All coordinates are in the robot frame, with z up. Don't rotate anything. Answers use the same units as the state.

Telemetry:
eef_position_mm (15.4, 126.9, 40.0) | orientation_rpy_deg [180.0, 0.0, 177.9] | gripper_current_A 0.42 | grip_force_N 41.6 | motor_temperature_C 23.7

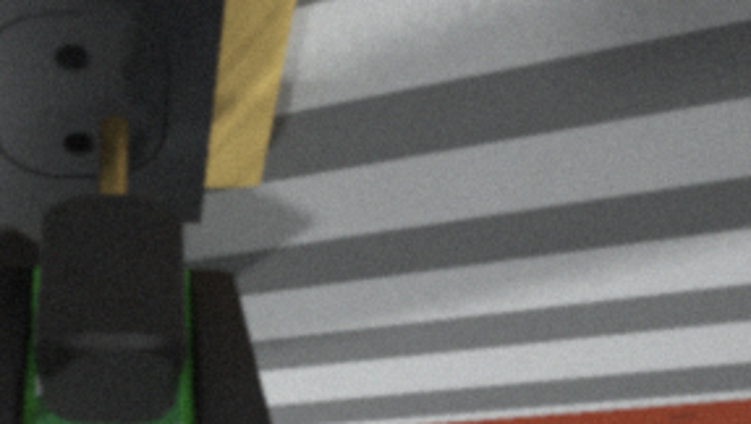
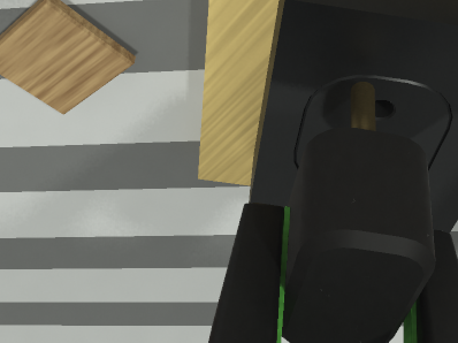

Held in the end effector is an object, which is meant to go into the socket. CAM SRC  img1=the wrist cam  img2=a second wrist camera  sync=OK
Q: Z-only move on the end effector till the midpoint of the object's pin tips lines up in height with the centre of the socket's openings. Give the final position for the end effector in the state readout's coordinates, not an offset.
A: (15.4, 126.9, 35.8)
